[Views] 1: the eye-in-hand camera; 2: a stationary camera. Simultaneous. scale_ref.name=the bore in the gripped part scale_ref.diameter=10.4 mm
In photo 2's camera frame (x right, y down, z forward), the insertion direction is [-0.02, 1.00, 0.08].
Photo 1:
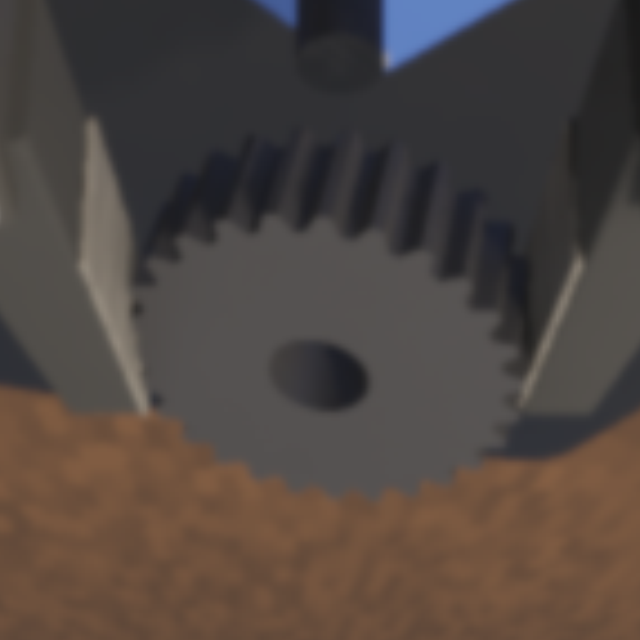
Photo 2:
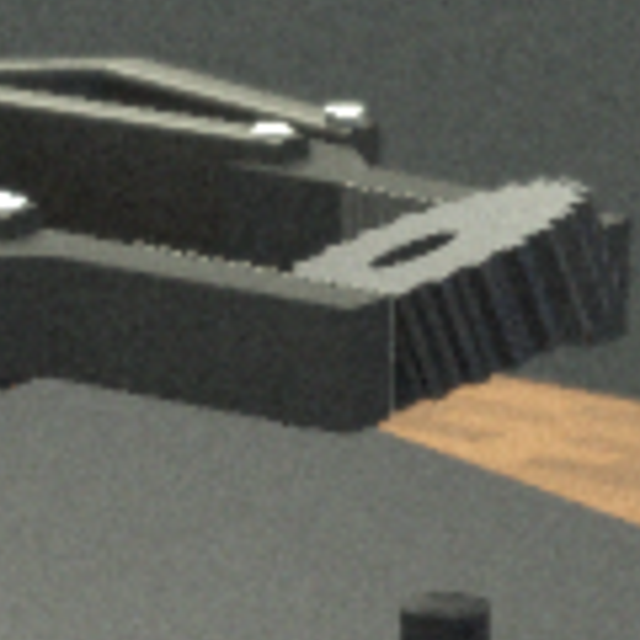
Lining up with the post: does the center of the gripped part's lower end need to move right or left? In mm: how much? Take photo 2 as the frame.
0 mm
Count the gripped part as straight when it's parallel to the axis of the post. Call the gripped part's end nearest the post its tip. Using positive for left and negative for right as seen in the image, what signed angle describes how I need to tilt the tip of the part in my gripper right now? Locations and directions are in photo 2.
21°
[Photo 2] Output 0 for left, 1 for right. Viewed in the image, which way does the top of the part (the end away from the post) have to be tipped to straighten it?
1
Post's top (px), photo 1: (340, 65)
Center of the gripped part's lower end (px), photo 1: (340, 291)
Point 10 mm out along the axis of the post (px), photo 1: (340, 142)
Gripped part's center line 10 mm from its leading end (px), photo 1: (322, 361)
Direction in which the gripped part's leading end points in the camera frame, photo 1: [0.19, -0.82, 0.55]
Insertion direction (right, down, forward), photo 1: [0.00, -0.96, 0.28]
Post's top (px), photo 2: (446, 604)
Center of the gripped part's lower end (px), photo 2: (450, 352)
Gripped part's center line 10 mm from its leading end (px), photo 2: (419, 267)
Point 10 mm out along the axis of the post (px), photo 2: (447, 515)
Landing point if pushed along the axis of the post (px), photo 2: (445, 604)
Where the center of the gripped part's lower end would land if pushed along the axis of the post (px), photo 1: (340, 65)
